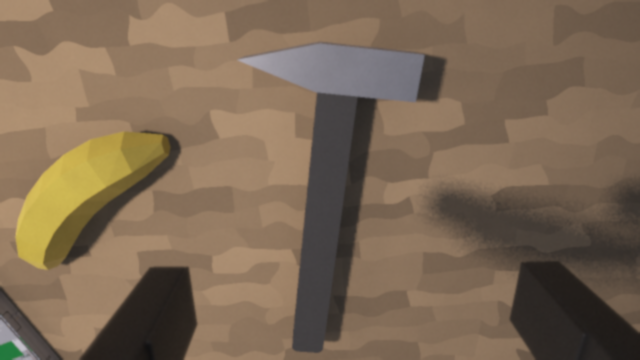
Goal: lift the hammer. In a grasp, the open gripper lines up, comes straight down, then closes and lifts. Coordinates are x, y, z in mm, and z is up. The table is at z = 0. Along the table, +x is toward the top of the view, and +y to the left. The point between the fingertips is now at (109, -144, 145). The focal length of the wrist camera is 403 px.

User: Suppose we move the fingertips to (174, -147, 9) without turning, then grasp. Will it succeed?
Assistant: No.

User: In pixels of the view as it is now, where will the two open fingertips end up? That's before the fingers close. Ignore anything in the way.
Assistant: (257, 28) and (422, 27)

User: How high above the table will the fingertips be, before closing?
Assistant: 9 mm
